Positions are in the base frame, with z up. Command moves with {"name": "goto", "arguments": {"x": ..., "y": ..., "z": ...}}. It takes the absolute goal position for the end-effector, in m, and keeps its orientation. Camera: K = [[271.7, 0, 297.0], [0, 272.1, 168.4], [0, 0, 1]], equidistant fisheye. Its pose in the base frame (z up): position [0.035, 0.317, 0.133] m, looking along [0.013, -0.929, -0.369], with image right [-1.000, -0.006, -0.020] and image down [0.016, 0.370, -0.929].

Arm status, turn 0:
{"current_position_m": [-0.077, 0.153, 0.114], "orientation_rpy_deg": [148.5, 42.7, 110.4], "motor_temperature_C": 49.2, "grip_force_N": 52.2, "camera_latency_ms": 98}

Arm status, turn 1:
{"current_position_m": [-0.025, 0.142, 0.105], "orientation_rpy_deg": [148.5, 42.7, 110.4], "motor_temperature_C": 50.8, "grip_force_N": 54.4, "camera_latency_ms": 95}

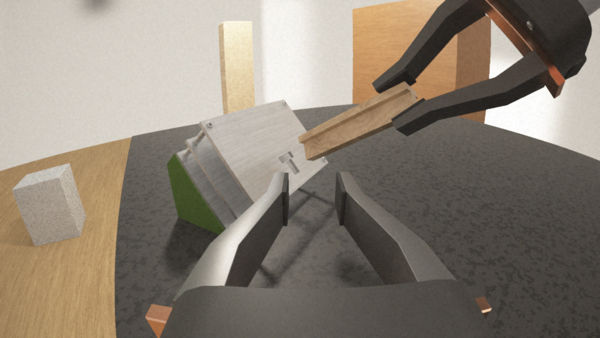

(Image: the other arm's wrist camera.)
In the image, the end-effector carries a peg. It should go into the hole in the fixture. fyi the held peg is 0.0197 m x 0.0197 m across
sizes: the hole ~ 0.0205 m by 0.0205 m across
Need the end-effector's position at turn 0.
[-0.077, 0.153, 0.114]
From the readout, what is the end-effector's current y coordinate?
0.142 m
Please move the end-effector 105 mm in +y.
{"name": "goto", "arguments": {"x": -0.025, "y": 0.247, "z": 0.105}}
